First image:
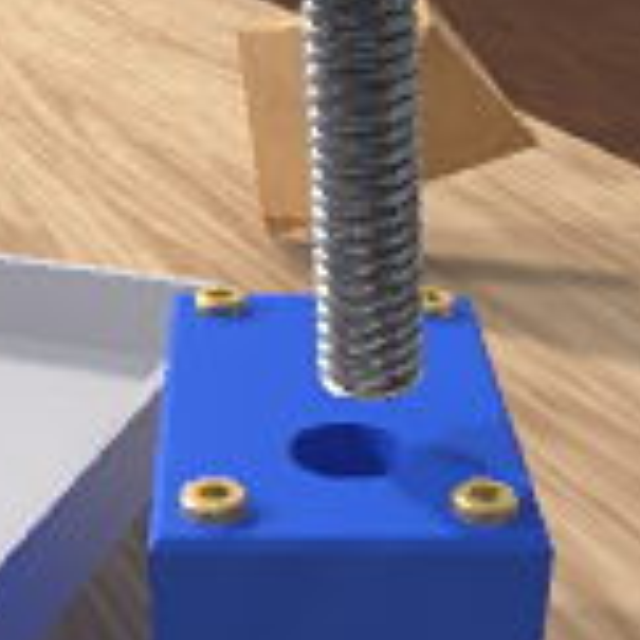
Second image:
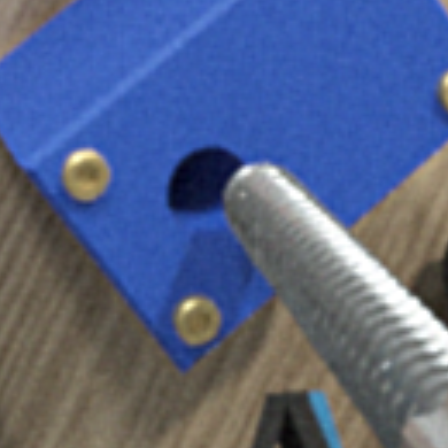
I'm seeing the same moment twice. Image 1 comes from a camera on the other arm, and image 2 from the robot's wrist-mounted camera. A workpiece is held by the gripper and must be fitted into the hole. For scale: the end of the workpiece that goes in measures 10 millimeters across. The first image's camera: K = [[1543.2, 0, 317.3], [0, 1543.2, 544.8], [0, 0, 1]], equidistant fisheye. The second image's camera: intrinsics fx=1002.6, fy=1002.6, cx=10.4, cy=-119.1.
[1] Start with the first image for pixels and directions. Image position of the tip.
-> x=371, y=377
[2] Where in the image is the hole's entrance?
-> x=347, y=450
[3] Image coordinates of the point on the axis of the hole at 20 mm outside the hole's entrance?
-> x=356, y=249
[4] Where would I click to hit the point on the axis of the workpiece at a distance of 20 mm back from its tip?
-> x=365, y=183
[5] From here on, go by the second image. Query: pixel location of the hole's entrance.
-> x=209, y=191
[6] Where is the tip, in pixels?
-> x=262, y=202
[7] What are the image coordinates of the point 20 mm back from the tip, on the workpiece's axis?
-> x=323, y=275
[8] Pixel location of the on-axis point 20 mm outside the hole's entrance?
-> x=282, y=256
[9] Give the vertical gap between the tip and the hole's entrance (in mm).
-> 6
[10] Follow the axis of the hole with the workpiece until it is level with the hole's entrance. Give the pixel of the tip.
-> x=242, y=186
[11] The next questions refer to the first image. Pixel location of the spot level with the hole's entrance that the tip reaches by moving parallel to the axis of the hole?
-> x=368, y=432
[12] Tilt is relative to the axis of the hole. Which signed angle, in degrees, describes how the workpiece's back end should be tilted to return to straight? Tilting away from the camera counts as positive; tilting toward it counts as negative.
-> +6.8°
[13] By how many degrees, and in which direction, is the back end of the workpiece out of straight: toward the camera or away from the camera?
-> 6.8°, toward the camera
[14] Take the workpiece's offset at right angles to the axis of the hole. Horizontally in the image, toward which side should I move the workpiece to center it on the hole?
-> The left.
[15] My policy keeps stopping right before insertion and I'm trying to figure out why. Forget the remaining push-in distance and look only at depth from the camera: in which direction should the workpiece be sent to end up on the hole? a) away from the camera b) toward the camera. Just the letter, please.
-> b
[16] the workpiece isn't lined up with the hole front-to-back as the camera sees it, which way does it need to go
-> forward, toward the camera
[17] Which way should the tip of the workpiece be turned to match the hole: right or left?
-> Left
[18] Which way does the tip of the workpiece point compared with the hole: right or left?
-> Right
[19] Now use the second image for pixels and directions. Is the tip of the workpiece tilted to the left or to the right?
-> The tip is tilted to the right.
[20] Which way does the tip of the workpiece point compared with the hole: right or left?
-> Right
